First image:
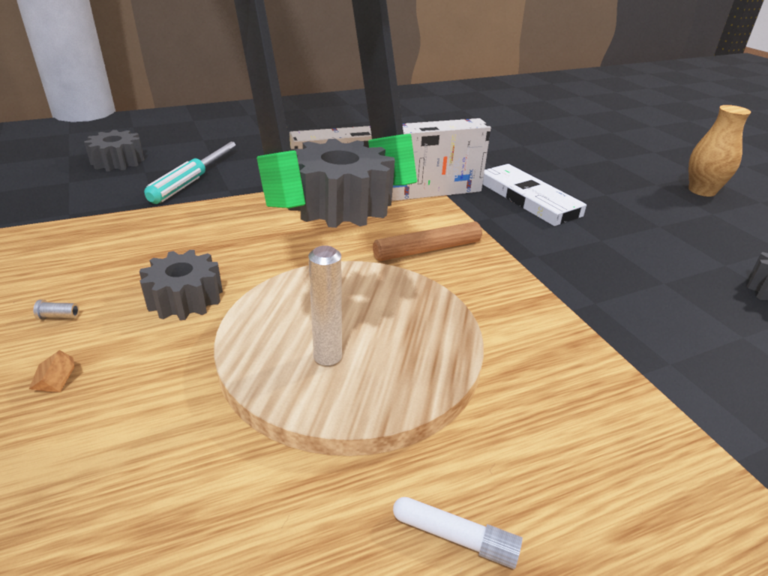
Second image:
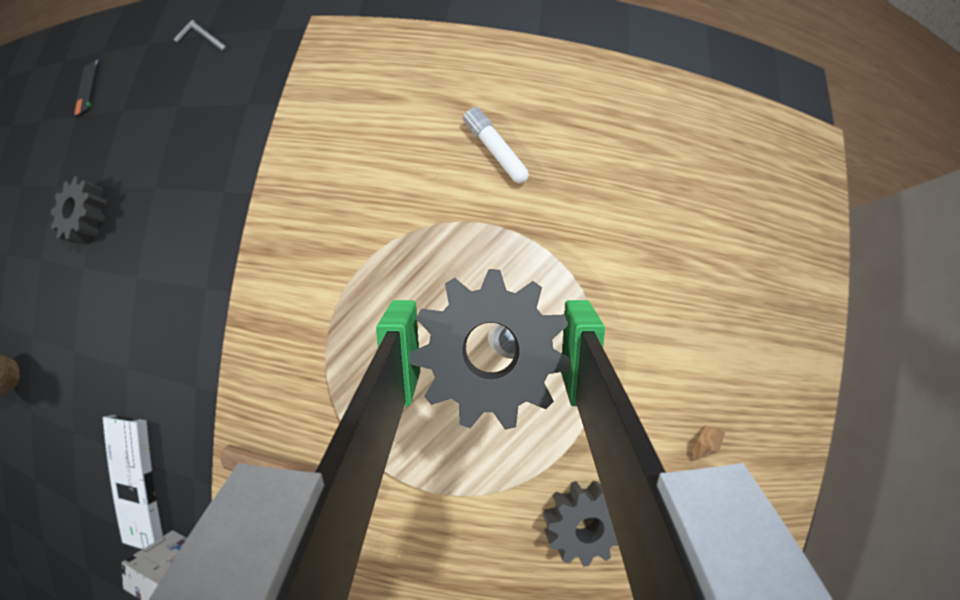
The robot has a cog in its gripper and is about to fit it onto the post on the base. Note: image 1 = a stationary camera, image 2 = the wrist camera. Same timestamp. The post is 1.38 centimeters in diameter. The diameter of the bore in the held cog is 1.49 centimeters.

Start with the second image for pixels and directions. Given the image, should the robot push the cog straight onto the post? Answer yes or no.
No. Move the cog 0.008 m to the right and 0.002 m toward the top of the picture. Then slide it straight on.
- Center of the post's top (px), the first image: [324, 251]
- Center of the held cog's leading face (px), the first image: [339, 203]
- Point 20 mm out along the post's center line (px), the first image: [323, 208]
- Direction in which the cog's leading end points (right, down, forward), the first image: [-0.06, 0.83, 0.56]
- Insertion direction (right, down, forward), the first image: [-0.04, 0.81, 0.58]
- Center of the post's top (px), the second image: [512, 339]
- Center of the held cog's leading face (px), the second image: [490, 347]
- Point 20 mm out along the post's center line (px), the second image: [518, 340]
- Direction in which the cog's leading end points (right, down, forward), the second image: [0.00, 0.08, 1.00]
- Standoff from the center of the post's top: 0.020 m
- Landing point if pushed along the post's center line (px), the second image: [488, 345]
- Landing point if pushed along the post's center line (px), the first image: [339, 244]
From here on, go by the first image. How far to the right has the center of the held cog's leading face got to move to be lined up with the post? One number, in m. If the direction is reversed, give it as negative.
-0.006
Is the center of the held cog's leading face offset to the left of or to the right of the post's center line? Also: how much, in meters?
0.006 m right
